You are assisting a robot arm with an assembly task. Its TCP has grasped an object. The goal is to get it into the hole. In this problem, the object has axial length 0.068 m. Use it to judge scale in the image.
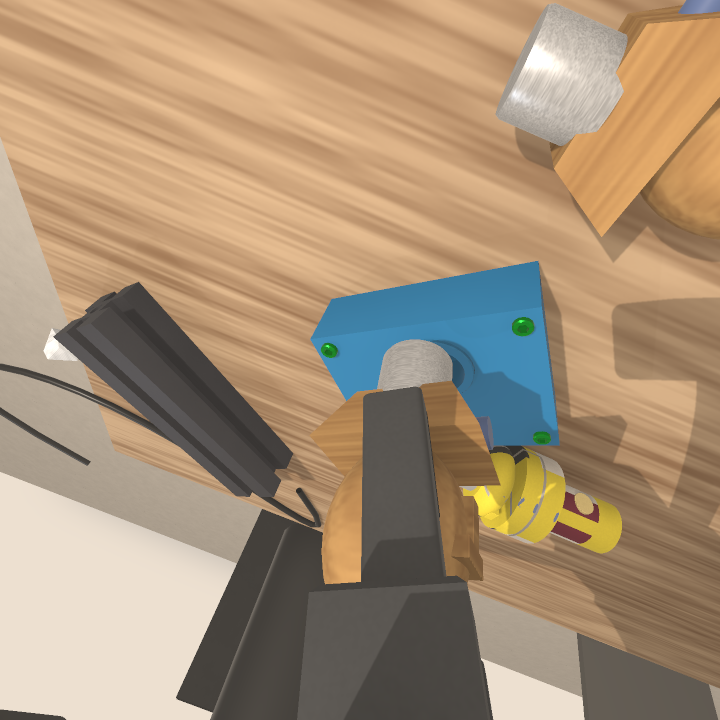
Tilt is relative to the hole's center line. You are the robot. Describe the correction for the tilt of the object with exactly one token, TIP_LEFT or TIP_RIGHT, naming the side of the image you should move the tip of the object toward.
TIP_RIGHT

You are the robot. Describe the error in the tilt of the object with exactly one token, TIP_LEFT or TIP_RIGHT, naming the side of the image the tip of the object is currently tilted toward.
TIP_LEFT

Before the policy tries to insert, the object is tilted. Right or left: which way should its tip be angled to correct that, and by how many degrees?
Right, 5 degrees

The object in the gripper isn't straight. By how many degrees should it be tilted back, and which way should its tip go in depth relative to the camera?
3°, tip away from the camera

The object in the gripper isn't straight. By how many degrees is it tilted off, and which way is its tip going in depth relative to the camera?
3°, tip toward the camera

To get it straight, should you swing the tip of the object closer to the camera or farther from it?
farther

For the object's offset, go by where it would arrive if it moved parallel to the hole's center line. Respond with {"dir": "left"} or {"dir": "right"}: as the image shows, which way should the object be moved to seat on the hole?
{"dir": "right"}

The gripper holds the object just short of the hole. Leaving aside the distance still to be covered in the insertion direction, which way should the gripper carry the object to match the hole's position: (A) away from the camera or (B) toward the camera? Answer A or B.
A
